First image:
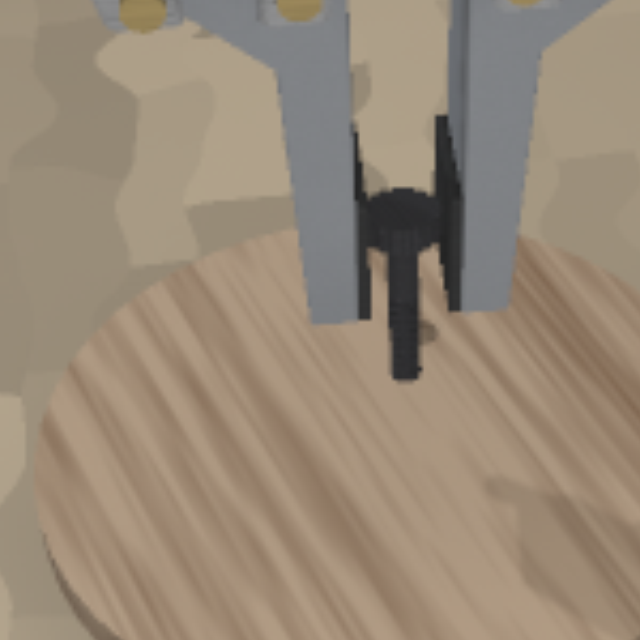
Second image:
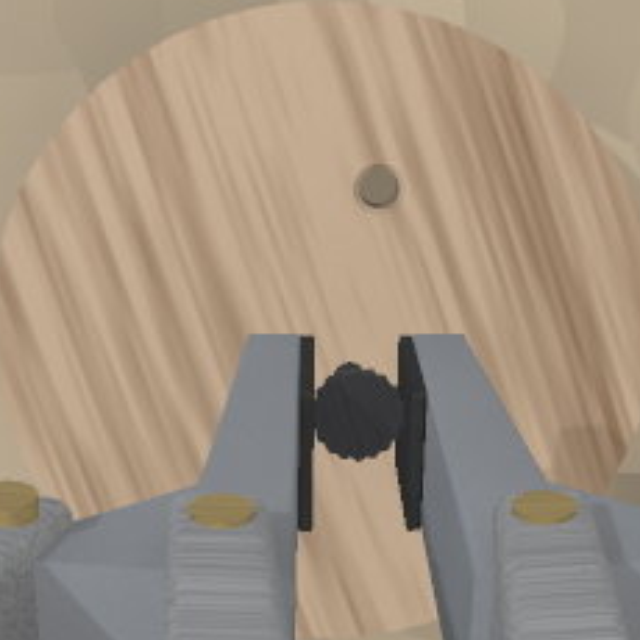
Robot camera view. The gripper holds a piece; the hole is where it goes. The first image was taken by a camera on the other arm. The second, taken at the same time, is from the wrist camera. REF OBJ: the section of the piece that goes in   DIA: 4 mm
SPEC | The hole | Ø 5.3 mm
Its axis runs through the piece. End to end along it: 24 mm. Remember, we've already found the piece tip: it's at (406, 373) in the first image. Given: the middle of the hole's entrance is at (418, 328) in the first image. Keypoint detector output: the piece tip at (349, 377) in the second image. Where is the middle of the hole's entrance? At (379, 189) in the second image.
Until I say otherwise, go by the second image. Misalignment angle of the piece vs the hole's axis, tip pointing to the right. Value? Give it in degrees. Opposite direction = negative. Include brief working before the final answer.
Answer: Tip at (349, 377)
20 mm back along its center line: (356, 409)
If it were straight, that would be at (354, 428)
The difference has a component of 1.6 px to the right
At about 9.48 px/mm, that's 1.6 / 9.48 = 0.2 mm
Its tail end leans asin(0.2 / 20) = 1° that way, so its tip points to the left
=> -1
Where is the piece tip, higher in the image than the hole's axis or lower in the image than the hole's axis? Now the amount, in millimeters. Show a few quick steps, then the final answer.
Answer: Tip at (349, 377), hole at (379, 189)
Gap along the axis ≈ 12.4 mm
Pushed straight in, it lands at (346, 351)
Its miss has a component of 162.2 px toward the bottom of the picture
Scale that way ≈ 7.37 px/mm
Offset = 162.2 / 7.37 = 22.0 mm
=> lower, 22.0 mm
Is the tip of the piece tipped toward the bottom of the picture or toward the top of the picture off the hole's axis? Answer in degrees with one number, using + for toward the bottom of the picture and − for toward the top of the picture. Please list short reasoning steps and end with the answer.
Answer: Tip at (349, 377)
20 mm back along its center line: (356, 409)
If it were straight, that would be at (354, 428)
The difference has a component of 19.1 px toward the top of the picture
At about 8.78 px/mm, that's 19.1 / 8.78 = 2.2 mm
Its tail end leans asin(2.2 / 20) = 6° that way, so its tip points toward the bottom of the picture
=> +6
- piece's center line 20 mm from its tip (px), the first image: (401, 238)
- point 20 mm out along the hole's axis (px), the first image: (415, 212)
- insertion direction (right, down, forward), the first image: [0.01, 0.66, 0.75]
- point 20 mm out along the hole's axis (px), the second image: (388, 210)
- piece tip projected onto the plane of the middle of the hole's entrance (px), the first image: (408, 443)
